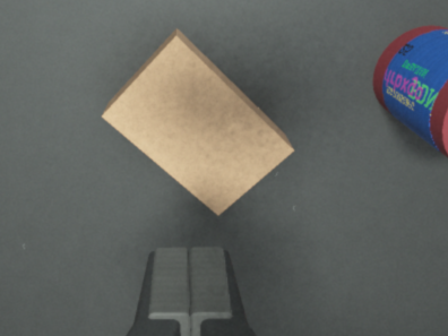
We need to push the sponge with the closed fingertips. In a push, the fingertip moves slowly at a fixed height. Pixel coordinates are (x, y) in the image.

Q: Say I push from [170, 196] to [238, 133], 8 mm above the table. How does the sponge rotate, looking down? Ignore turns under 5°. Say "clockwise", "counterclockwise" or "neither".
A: counterclockwise
